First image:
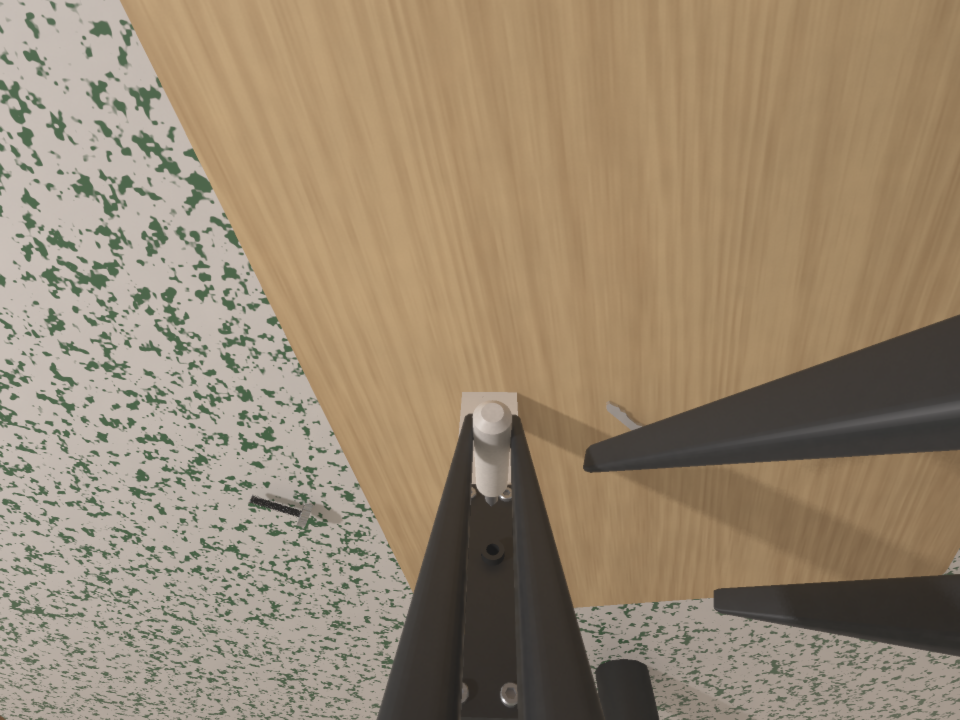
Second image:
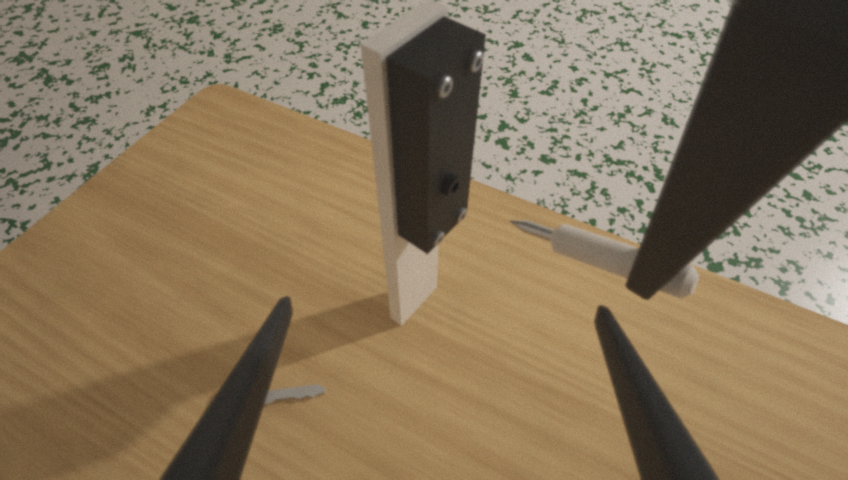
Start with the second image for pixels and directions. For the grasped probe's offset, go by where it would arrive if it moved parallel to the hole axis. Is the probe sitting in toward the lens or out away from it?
out

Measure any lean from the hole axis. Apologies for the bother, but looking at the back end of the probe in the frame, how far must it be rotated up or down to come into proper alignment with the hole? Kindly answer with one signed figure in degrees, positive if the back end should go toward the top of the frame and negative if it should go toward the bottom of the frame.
-10°

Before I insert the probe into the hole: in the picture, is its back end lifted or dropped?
Lifted

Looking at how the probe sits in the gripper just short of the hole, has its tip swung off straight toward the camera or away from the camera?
Its tip has swung 14° away from the camera.

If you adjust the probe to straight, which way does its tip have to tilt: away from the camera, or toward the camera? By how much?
Toward the camera, 14 degrees
